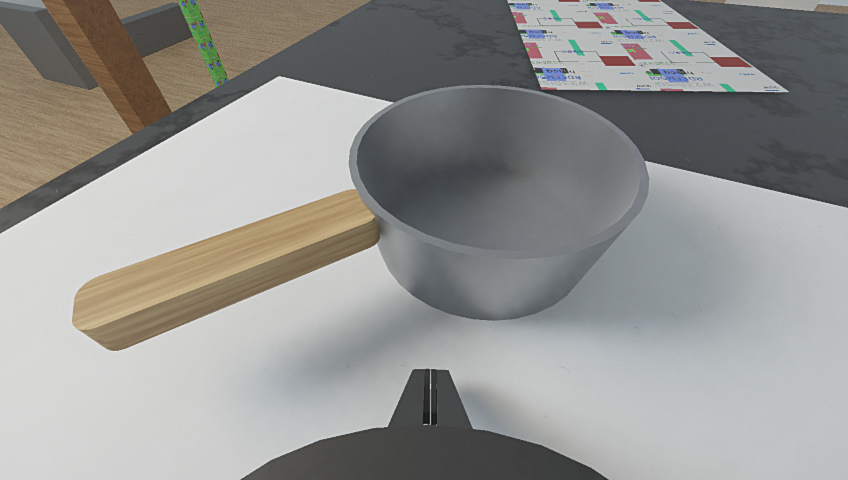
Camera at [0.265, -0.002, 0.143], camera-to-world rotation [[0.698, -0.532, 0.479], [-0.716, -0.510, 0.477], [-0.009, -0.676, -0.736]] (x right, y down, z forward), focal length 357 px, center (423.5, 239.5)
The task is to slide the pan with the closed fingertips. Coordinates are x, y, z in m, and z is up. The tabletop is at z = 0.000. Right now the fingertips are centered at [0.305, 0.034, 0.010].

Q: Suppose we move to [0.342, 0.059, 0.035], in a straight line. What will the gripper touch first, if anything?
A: The pan

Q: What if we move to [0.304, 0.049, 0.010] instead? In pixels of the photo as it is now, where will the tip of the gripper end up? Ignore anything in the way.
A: [401, 350]
